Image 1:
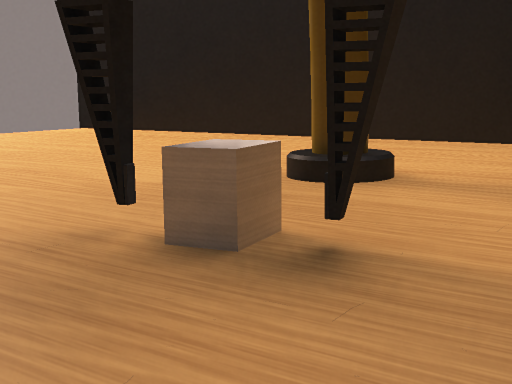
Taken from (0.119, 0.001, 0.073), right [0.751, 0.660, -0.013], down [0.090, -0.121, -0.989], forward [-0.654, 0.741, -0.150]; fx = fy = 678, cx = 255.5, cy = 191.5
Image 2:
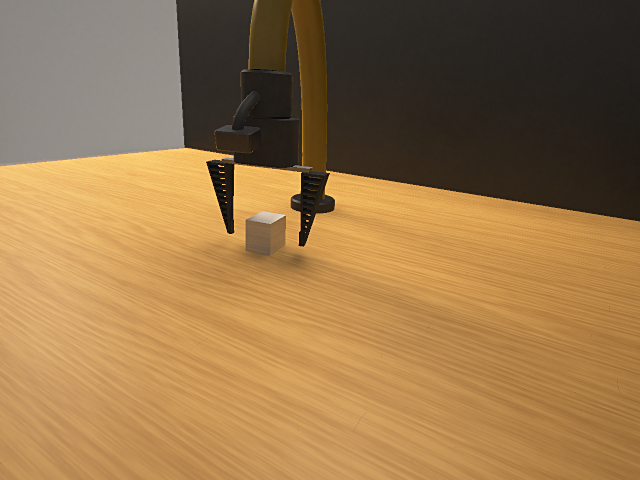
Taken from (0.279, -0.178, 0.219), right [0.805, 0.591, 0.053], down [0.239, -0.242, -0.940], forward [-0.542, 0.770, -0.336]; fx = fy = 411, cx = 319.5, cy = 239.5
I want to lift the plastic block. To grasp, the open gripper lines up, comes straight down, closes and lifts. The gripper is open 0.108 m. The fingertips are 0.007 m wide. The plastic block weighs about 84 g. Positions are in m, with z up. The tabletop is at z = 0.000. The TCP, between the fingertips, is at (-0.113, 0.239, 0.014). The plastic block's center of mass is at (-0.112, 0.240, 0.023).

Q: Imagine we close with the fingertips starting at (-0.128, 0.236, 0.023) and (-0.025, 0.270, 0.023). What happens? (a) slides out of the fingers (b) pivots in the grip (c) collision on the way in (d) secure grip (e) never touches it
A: c
